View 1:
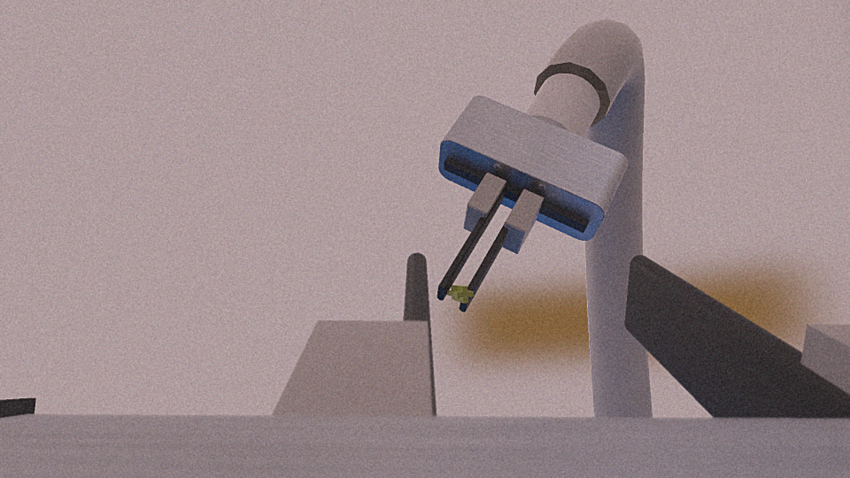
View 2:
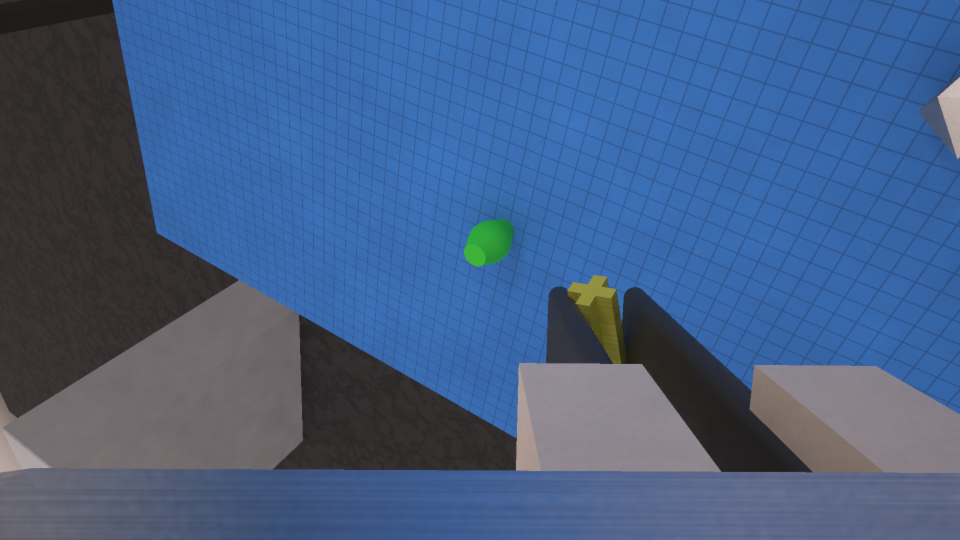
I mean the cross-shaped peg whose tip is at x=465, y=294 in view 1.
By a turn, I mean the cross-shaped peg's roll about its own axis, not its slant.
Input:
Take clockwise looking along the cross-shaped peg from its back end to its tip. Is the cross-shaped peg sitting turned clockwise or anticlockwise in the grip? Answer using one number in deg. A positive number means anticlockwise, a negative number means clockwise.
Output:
-31

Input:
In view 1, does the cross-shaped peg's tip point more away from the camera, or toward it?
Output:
Toward

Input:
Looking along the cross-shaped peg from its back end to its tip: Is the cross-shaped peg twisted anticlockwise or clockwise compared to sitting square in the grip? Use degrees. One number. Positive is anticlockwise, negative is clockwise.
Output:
-31

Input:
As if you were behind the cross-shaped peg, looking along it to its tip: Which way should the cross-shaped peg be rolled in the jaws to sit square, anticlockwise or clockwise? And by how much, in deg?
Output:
31 degrees anticlockwise

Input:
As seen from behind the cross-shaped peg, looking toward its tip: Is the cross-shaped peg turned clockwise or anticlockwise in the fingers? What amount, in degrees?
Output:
31 degrees clockwise
